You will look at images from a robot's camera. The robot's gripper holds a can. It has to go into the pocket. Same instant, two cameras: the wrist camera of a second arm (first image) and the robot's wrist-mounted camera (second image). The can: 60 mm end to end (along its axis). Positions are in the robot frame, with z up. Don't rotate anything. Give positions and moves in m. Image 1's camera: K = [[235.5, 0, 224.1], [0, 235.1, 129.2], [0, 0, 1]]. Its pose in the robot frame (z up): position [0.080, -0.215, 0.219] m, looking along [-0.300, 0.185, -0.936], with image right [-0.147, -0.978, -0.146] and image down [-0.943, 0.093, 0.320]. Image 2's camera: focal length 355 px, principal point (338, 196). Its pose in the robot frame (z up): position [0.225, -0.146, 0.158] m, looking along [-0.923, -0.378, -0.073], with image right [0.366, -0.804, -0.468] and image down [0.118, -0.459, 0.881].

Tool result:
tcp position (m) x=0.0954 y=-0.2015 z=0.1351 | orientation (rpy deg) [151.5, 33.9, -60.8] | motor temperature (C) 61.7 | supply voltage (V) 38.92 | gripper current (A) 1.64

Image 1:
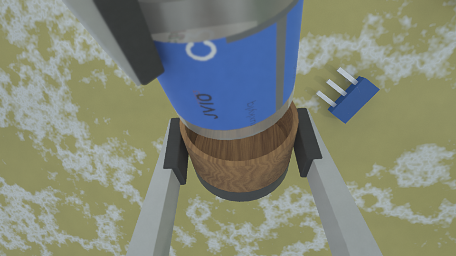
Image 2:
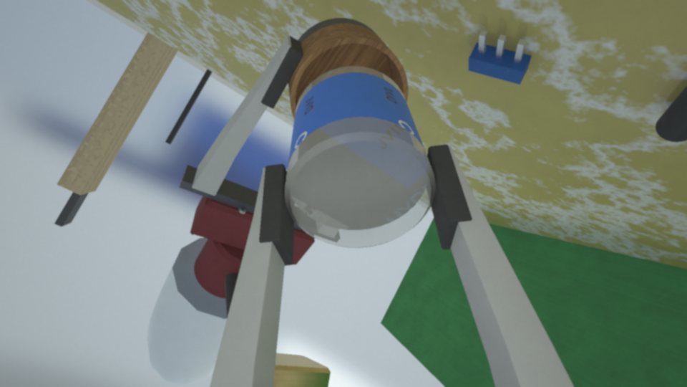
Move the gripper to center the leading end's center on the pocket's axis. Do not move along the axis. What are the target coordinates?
x=0.0969 y=-0.2028 z=0.1324
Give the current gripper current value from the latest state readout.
1.64 A
